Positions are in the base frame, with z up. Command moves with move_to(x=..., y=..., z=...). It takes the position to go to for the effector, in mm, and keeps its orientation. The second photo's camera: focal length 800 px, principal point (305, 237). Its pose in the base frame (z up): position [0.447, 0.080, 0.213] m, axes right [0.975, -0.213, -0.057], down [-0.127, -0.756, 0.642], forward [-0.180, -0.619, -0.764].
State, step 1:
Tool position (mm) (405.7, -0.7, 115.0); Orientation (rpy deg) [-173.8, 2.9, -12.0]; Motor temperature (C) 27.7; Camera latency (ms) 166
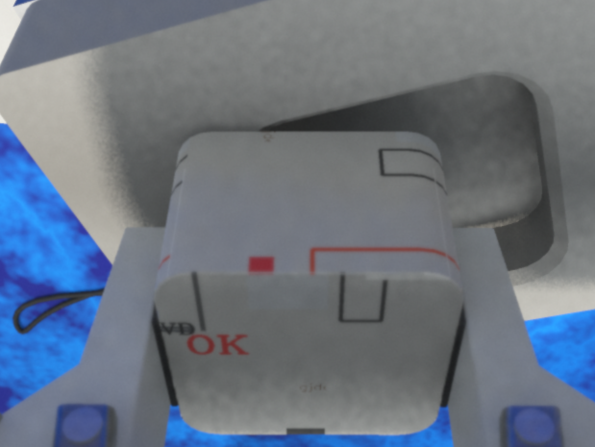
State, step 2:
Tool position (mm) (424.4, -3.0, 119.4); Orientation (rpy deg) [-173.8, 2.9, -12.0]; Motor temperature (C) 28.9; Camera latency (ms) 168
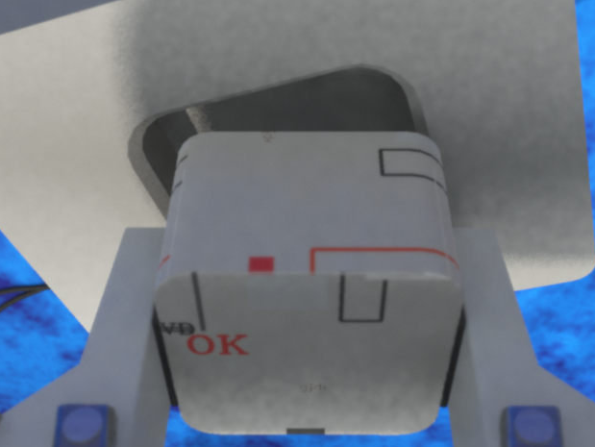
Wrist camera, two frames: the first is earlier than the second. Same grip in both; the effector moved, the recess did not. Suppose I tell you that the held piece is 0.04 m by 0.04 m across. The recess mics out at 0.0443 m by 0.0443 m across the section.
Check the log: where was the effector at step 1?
(405.7, -0.7, 115.0)
